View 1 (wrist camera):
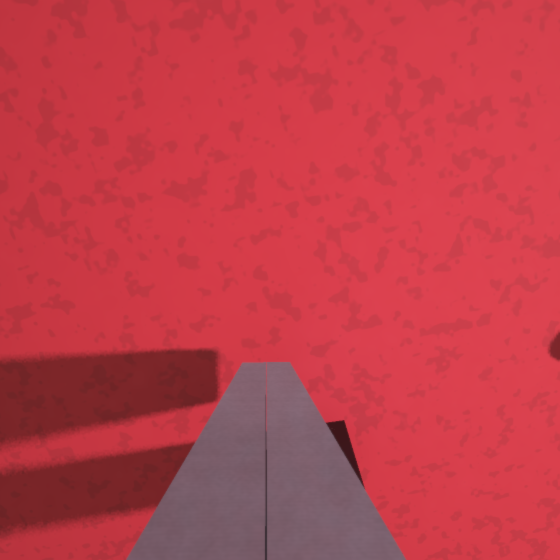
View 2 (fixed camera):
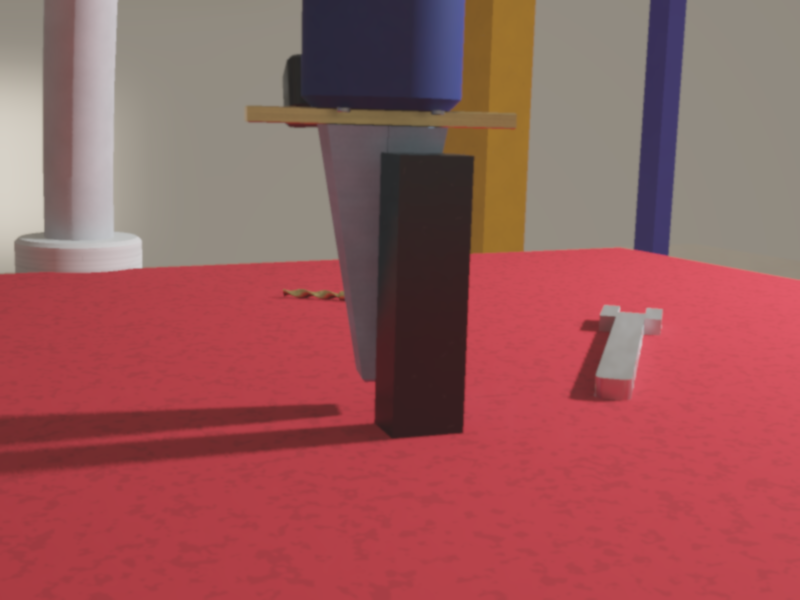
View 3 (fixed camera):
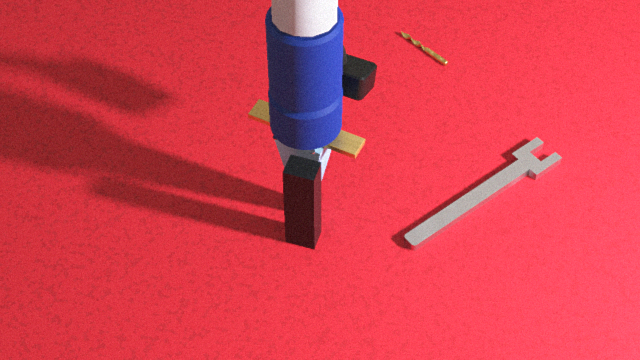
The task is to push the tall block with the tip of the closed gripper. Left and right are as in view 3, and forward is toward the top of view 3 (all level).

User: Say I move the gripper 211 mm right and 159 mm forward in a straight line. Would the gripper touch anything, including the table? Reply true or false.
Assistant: false
